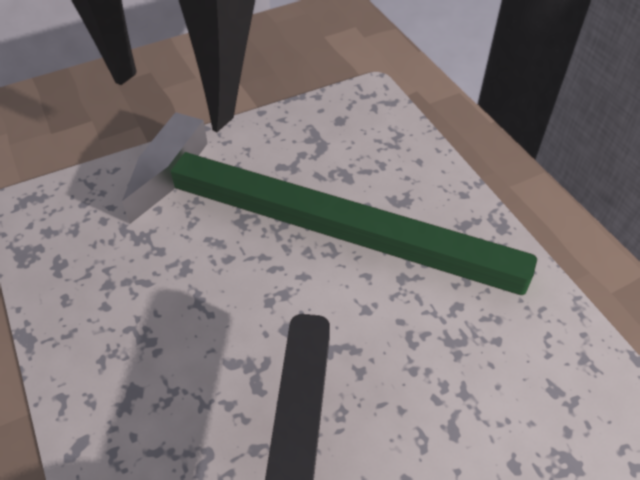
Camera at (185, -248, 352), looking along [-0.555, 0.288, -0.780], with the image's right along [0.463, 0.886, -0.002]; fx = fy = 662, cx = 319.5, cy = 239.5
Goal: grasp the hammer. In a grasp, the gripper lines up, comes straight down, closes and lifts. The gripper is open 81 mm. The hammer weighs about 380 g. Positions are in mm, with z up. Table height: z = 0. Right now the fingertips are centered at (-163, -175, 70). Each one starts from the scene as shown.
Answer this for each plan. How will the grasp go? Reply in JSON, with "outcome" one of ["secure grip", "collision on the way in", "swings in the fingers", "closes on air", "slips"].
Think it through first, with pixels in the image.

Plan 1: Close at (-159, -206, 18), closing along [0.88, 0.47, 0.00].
Open fingertips: (104, 154) and (189, 201)
Their height above the table: 18 mm
Way in: clear.
The fingers overlap it by 6 mm from their tips.
Width at the pads: 22 mm
Once gripped, the pads press on it about 10° from head-on.
Weight: about 380 g
Center of mass: (192, 168), 33 mm horizontally from the middle of where it's gripped
The pads can hold that.
Answer: {"outcome": "secure grip"}

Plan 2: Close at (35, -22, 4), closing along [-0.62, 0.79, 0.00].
Open fingertips: (510, 342) and (540, 245)
Their height above the table: 4 mm
Way in: clear.
The fingers overlap it by 14 mm from their tips.
Width at the pads: 21 mm
Once gripped, the pads press on it head-on.
Weight: about 380 g
Center of mass: (192, 168), 242 mm horizontally from the middle of where it's gripped
That's more twist than the pads can resist.
Answer: {"outcome": "swings in the fingers"}

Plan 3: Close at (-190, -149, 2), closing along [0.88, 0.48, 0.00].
Open fingertips: (168, 121) and (250, 161)
Their height above the table: 2 mm
Way in: clear.
The fingers overlap it by 21 mm from their tips.
Width at the pads: 24 mm
Once gripped, the pads press on it head-on.
Weight: about 380 g
Center of mass: (192, 168), 41 mm horizontally from the middle of where it's gripped
The pads can hold that.
Answer: {"outcome": "secure grip"}

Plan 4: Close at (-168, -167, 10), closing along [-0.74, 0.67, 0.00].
Open fingertips: (174, 198) and (214, 123)
Their height above the table: 10 mm
Way in: clear.
The fingers overlap it by 14 mm from their tips.
Width at the pads: 53 mm
Once gripped, the pads press on it about 5° from head-on.
Weight: about 380 g
Center of mass: (192, 168), 11 mm horizontally from the middle of where it's gripped
The pads can hold that.
Answer: {"outcome": "secure grip"}

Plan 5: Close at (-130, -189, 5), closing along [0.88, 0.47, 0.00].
Open fingertips: (144, 184) and (232, 232)
Their height above the table: 5 mm
Way in: a finger hits the hammer at (134, 169).
Answer: {"outcome": "collision on the way in"}

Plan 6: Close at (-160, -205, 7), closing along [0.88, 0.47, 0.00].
Open fingertips: (109, 163) and (192, 209)
Their height above the table: 7 mm
Way in: clear.
The fingers overlap it by 17 mm from their tips.
Width at the pads: 23 mm
Once gripped, the pads press on it about 10° from head-on.
Weight: about 380 g
Center of mass: (192, 168), 32 mm horizontally from the middle of where it's gripped
The pads can hold that.
Answer: {"outcome": "secure grip"}

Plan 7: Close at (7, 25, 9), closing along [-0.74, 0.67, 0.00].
Open fingertips: (555, 275) and (559, 185)
Their height above the table: 9 mm
Way in: clear.
Between the pads: nothing. They close 5 mm to the side of it.
Answer: {"outcome": "closes on air"}

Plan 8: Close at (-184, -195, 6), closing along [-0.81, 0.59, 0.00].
Open fingertips: (135, 201) and (169, 124)
Their height above the table: 6 mm
Way in: a finger hits the hammer at (128, 184).
Answer: {"outcome": "collision on the way in"}
